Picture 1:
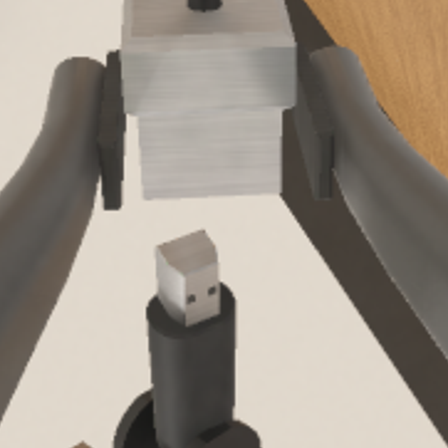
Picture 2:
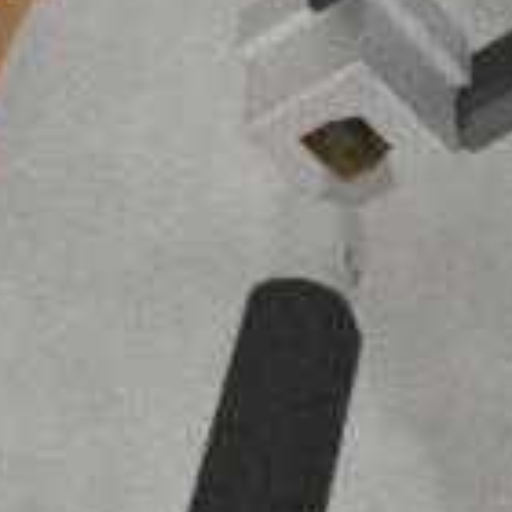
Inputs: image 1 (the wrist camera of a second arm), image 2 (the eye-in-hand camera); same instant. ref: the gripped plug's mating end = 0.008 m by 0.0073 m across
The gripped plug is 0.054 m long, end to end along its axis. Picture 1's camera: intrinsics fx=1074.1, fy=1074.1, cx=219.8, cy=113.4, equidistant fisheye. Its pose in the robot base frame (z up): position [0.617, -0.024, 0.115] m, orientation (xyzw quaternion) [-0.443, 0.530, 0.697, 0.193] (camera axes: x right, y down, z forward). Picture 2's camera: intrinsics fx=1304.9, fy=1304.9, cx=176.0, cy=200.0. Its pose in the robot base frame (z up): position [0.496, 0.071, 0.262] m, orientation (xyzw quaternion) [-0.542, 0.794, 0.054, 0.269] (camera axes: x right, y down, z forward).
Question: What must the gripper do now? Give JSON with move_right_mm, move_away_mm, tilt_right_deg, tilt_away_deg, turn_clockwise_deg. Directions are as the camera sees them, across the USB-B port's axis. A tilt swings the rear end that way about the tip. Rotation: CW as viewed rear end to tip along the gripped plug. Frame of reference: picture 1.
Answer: {"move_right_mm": 3.1, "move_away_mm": 0.6, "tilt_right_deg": 1, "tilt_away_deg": -10, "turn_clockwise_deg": -24}
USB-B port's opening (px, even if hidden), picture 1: (208, 163)
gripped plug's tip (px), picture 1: (190, 252)
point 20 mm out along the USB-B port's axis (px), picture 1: (211, 276)
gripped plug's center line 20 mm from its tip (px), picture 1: (192, 337)
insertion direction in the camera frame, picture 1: [-0.02, -0.87, -0.50]
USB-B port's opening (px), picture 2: (347, 146)
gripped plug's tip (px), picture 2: (329, 223)
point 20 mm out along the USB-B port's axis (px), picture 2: (340, 277)
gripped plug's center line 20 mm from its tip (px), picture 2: (289, 383)
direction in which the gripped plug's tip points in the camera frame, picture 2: [0.26, -0.77, 0.58]
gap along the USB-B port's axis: 0.015 m
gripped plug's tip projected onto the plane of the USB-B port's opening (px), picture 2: (335, 128)
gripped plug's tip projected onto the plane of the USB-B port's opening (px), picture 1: (186, 166)
